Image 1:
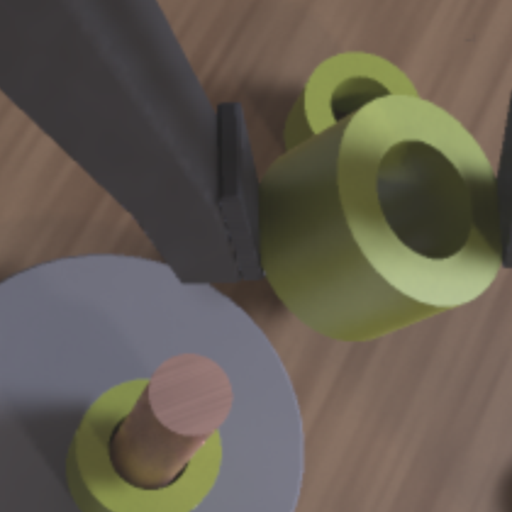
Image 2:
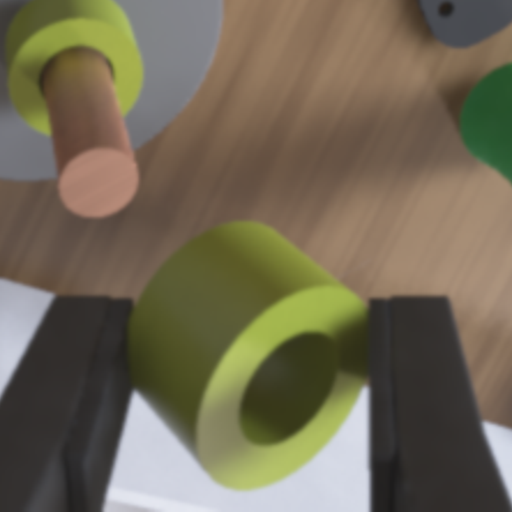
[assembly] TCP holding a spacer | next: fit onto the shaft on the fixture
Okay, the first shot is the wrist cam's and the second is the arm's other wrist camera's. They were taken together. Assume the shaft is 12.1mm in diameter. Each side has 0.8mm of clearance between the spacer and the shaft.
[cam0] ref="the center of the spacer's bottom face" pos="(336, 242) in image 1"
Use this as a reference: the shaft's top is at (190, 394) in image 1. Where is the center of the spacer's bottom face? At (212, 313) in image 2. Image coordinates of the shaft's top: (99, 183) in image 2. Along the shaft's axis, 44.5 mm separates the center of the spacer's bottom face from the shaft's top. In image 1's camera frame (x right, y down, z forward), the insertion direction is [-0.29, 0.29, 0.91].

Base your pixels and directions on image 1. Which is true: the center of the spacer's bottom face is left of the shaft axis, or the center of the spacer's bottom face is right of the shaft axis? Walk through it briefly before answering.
Leading end at (336, 242), shaft at (190, 394)
Gap along the axis ≈ 44.5 mm
Pushed straight on, it lands at (251, 349)
Its miss has a component of 59.0 px right
Scale that way ≈ 6.85 px/mm
Offset = 59.0 / 6.85 = 8.6 mm
Final answer: right
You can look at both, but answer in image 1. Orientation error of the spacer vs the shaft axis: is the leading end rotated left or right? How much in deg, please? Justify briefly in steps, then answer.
Leading end at (336, 242)
10 mm back along its center line: (391, 216)
If it were straight, that would be at (362, 211)
The difference has a component of 30.8 px right
At about 8.61 px/mm, that's 30.8 / 8.61 = 3.6 mm
Its tail end leans asin(3.6 / 10) = 21° that way, so its leading end points left
Final answer: left, 21 degrees
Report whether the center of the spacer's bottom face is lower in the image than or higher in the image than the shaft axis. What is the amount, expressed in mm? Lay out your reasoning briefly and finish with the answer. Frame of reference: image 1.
Leading end at (336, 242), shaft at (190, 394)
Gap along the axis ≈ 44.5 mm
Pushed straight on, it lands at (251, 349)
Its miss has a component of 50.0 px up in the image
Scale that way ≈ 6.69 px/mm
Offset = 50.0 / 6.69 = 7.5 mm
Final answer: higher, 7.5 mm
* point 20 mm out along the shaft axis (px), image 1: (219, 355)
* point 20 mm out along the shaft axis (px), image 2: (115, 258)
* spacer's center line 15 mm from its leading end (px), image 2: (285, 383)
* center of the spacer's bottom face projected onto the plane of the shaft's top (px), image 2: (154, 133)
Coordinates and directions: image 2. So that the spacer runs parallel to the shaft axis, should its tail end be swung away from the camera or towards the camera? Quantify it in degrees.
towards, 4 degrees
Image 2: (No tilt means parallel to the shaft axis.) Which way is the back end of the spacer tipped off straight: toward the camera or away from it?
The back end is tipped away from the camera.
